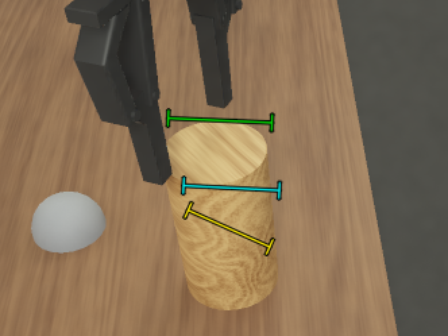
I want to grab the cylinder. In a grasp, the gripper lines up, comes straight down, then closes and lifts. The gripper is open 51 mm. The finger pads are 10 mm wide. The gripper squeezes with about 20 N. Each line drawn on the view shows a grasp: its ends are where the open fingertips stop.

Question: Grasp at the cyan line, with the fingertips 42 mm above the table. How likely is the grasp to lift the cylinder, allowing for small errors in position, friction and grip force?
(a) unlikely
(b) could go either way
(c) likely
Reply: a
